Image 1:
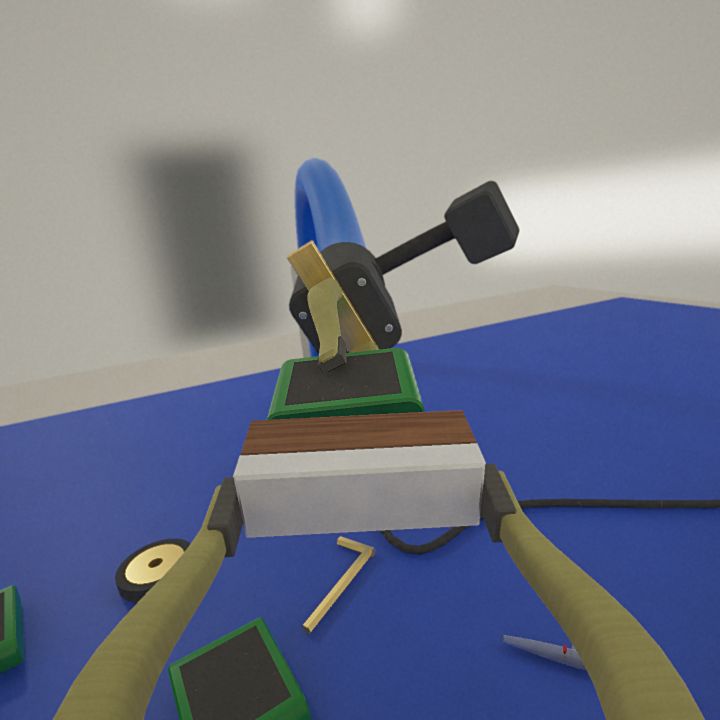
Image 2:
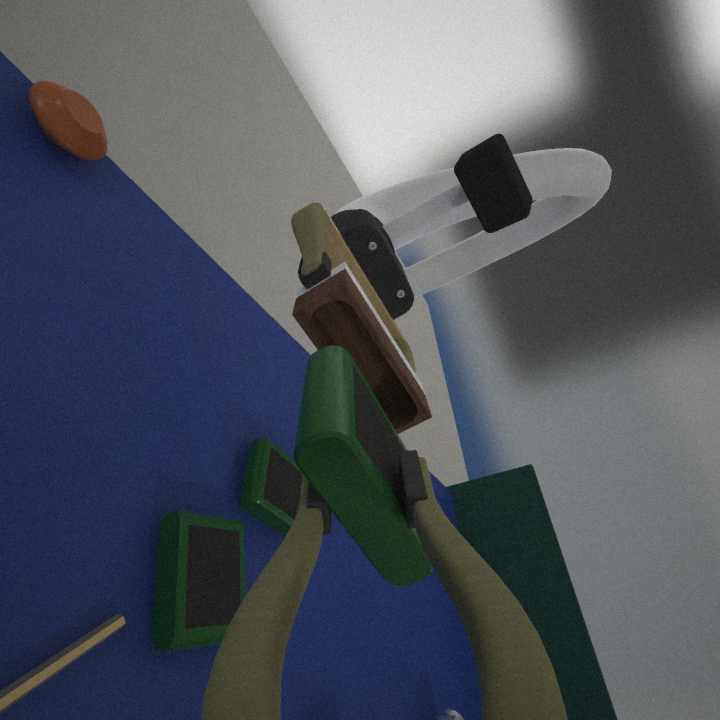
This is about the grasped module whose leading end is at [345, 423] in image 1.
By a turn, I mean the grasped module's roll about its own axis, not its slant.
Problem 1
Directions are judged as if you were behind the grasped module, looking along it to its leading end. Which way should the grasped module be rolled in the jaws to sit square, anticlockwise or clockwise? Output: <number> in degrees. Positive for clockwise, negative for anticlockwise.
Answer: +24
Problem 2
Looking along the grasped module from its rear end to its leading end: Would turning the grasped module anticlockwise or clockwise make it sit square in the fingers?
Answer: clockwise
